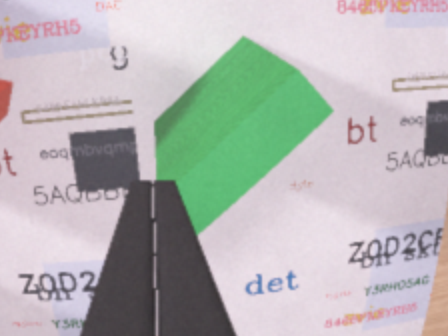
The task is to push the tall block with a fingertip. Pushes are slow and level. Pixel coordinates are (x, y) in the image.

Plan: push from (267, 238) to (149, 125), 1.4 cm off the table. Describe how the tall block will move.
It slides, and turns clockwise by about 40° (seen from above).
